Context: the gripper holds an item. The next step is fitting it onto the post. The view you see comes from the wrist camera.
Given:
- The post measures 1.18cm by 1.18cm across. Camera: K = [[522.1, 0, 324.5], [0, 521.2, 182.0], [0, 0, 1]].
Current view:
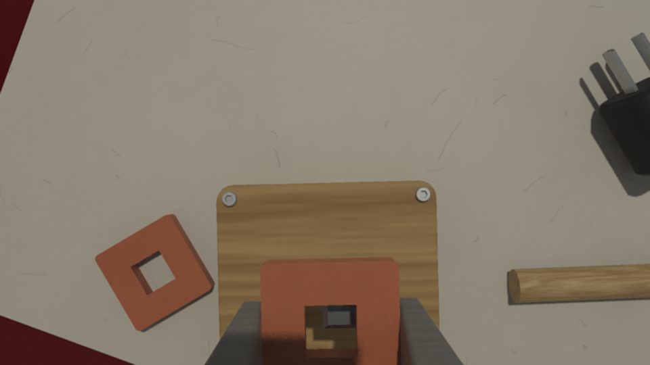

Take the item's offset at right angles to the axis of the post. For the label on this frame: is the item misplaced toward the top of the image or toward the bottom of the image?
Bottom

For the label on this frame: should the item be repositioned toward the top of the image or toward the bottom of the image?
Top

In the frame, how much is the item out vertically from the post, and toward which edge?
2.1 mm, toward the bottom edge

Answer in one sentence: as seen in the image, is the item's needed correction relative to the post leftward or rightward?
Its needed correction is rightward.

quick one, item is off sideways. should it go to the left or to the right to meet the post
to the right

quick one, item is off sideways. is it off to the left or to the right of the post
to the left
